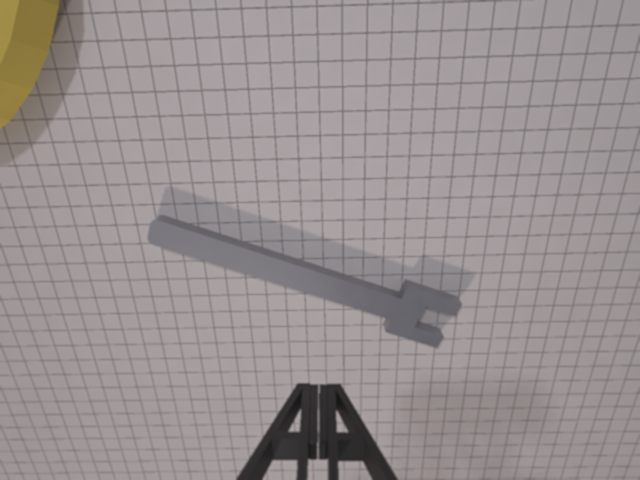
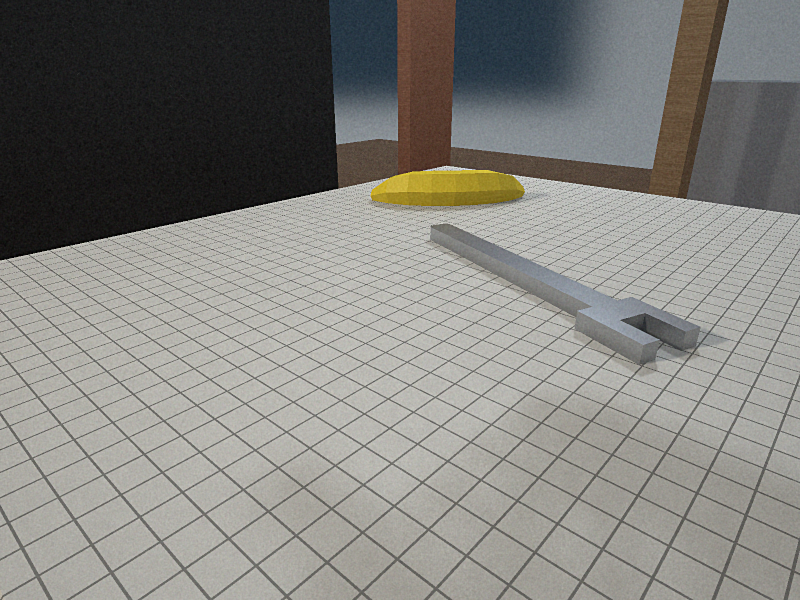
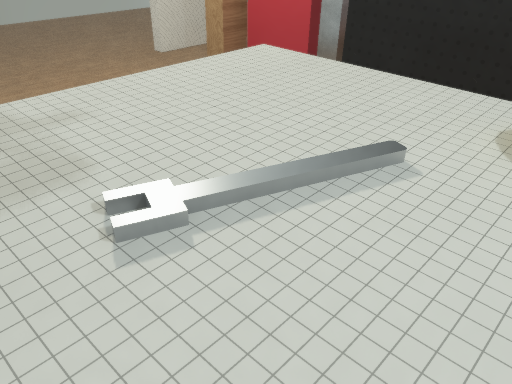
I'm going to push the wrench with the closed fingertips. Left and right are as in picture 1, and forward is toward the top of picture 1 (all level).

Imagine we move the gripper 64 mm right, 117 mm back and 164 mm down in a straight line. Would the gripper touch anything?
Yes
